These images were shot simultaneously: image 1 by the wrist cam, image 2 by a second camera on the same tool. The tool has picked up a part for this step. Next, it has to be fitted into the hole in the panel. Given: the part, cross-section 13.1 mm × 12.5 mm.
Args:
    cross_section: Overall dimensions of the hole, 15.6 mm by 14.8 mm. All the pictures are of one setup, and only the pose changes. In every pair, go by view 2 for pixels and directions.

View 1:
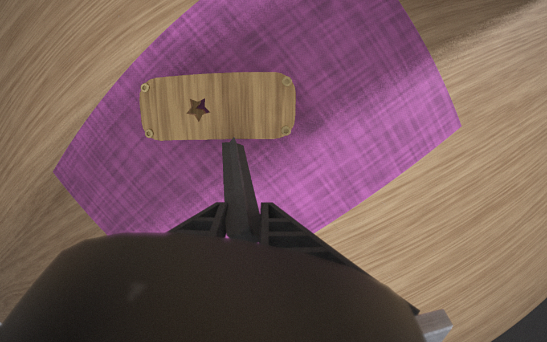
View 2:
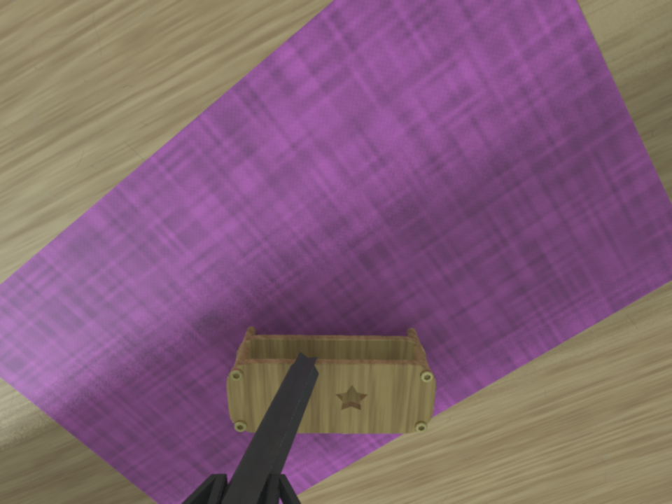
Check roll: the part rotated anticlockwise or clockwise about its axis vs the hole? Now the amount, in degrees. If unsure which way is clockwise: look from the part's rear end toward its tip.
24 degrees anticlockwise
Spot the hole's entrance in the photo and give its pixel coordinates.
(351,398)
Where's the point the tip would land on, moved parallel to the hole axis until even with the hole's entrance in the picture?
(307,357)

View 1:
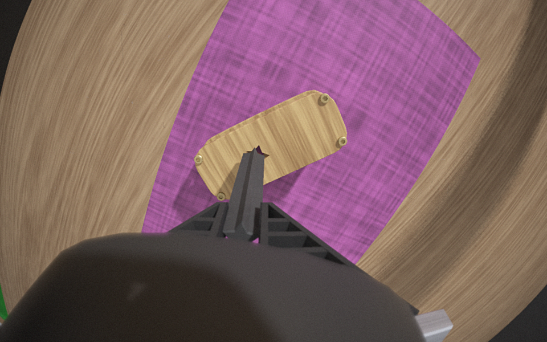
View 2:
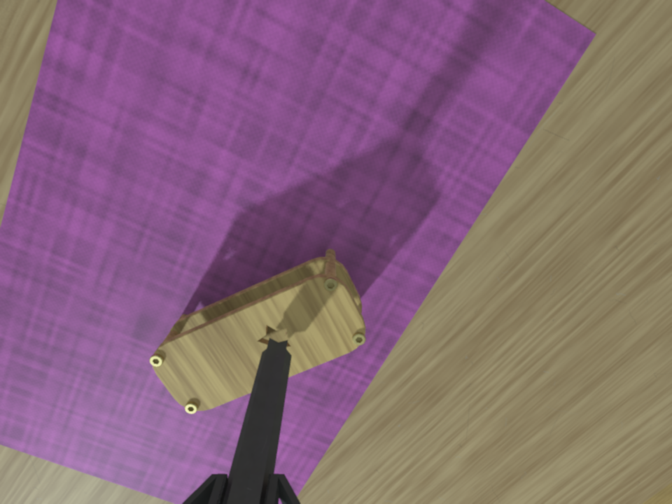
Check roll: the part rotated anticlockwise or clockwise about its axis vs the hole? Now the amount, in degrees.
2 degrees anticlockwise
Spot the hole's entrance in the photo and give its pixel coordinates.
(274,339)
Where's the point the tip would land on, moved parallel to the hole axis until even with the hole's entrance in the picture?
(279,342)

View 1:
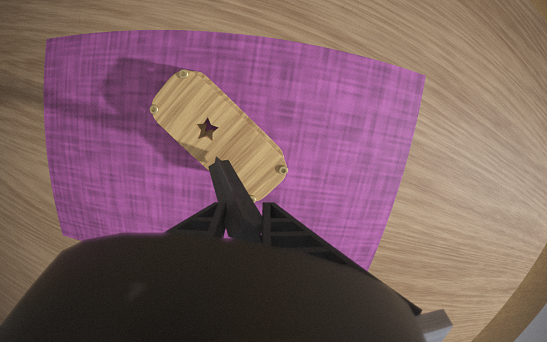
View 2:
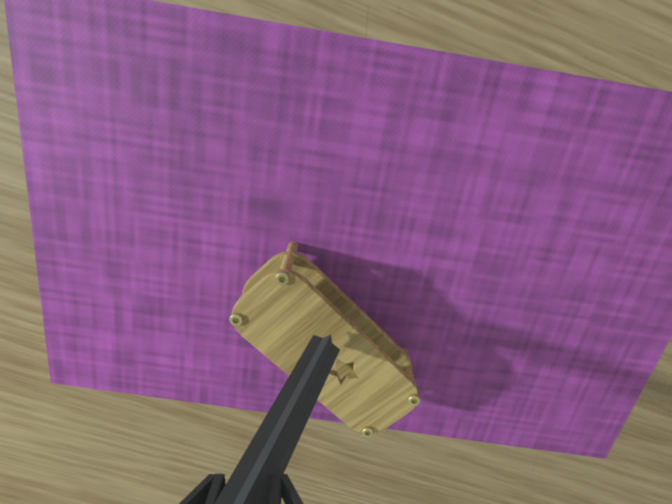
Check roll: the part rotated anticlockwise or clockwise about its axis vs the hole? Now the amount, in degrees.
23 degrees anticlockwise
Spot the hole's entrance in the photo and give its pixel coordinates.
(344,371)
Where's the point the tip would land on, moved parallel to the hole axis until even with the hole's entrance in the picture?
(326,332)

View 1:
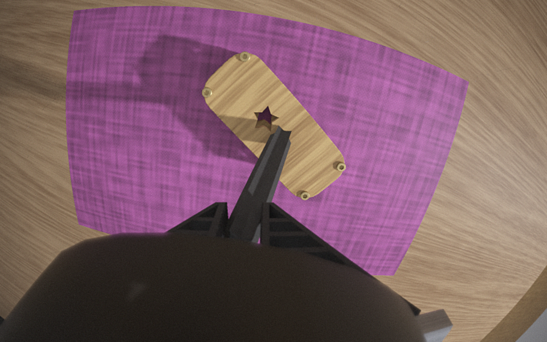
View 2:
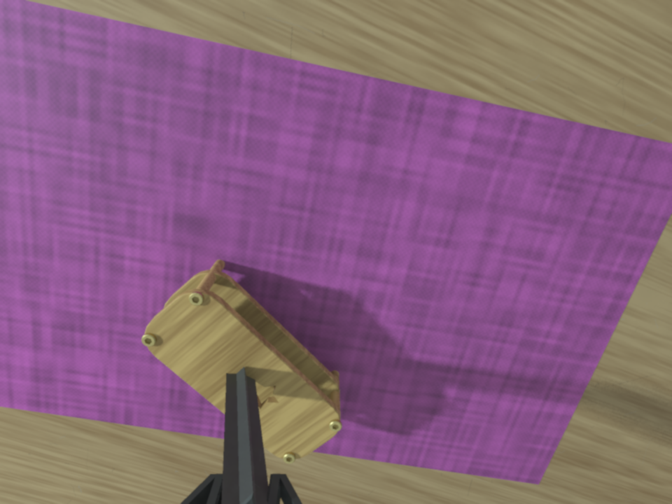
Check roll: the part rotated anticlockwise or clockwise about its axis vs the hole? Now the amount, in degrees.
28 degrees anticlockwise
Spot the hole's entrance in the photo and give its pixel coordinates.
(263,395)
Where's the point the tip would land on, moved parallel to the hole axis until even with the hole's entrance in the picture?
(240,377)
